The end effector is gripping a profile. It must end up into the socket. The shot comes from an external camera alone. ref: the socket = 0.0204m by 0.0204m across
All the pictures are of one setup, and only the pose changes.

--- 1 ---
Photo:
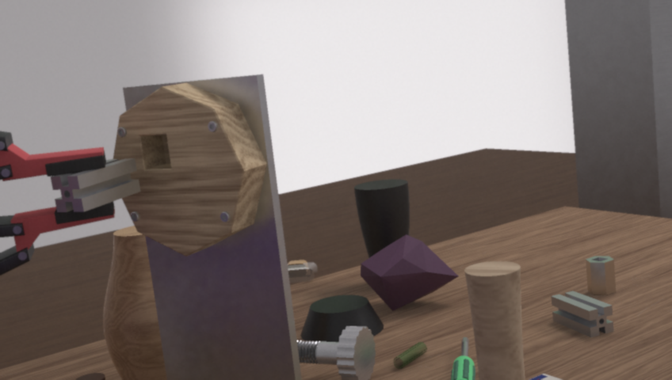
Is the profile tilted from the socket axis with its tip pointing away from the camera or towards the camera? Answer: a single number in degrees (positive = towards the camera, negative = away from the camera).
-1
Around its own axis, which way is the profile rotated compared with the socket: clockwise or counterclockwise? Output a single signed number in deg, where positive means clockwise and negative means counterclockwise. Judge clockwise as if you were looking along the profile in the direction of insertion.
0

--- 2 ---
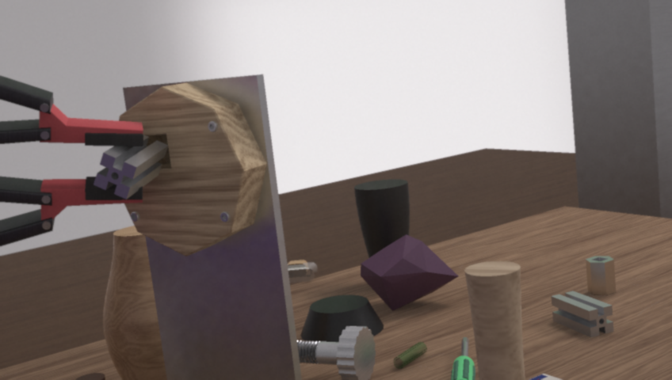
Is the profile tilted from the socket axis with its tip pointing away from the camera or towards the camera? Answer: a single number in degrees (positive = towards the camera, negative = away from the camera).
-17
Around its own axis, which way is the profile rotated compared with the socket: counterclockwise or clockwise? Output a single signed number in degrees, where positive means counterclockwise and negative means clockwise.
-30

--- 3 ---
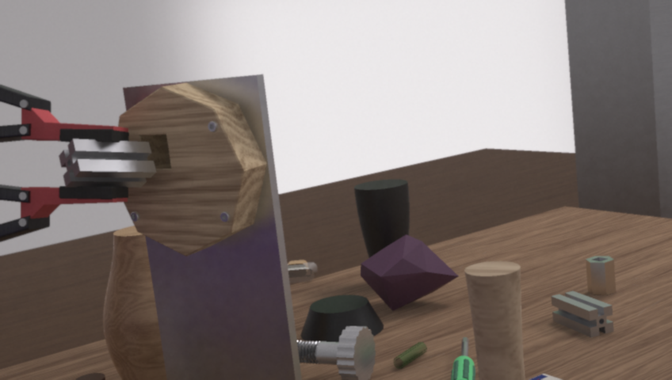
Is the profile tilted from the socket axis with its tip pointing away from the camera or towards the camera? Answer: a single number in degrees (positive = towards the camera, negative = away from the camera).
+16
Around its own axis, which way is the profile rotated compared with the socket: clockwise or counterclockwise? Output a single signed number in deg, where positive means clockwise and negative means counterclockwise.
-27

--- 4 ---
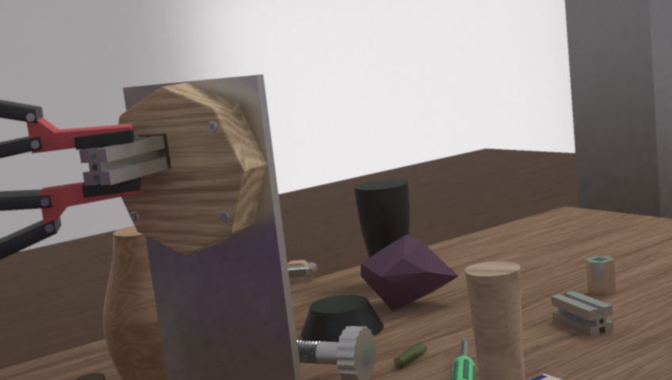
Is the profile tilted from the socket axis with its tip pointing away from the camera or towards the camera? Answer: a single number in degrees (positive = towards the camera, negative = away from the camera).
0
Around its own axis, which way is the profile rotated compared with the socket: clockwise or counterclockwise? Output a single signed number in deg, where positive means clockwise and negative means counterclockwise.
0

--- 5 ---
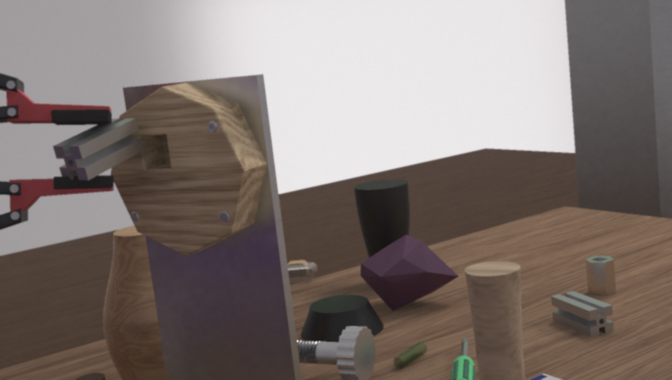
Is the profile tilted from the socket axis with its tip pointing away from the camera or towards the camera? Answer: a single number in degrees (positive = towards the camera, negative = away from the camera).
+2
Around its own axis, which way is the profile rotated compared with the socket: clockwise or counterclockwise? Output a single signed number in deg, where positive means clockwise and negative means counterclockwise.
+2

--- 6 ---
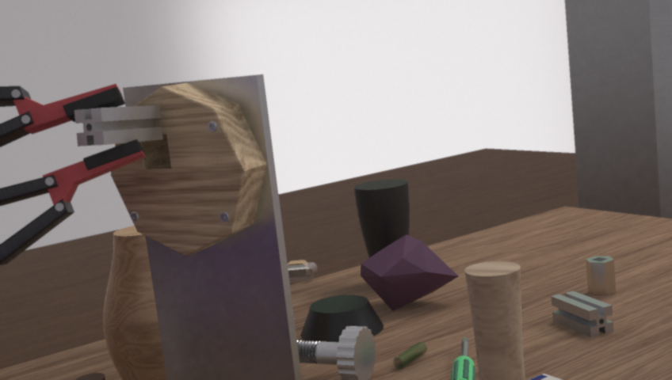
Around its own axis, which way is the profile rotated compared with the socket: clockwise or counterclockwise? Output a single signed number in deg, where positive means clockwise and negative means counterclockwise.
0

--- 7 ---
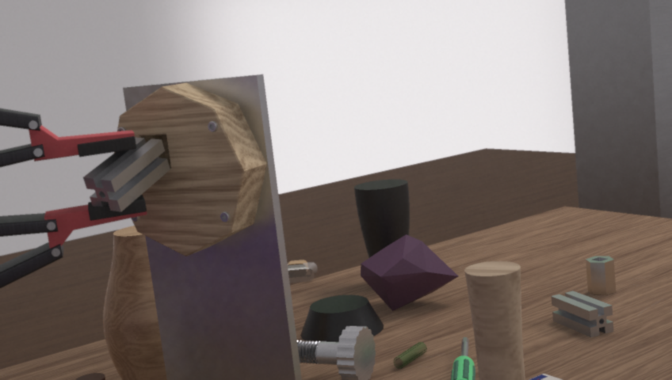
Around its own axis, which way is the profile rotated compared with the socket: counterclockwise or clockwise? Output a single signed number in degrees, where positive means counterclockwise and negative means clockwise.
-7

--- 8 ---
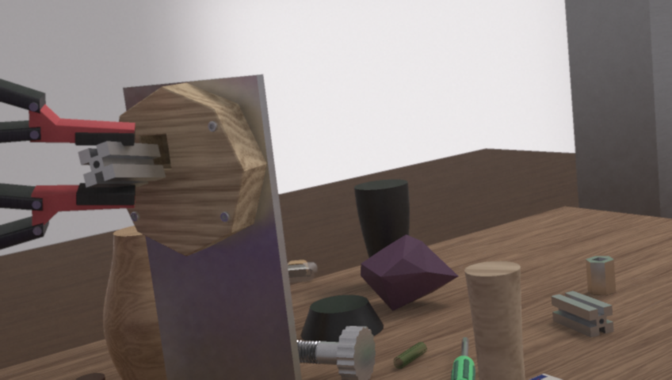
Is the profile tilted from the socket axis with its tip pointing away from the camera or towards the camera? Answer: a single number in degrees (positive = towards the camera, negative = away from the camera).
-9
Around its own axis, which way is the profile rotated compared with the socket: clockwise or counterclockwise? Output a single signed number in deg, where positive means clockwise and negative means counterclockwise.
-14
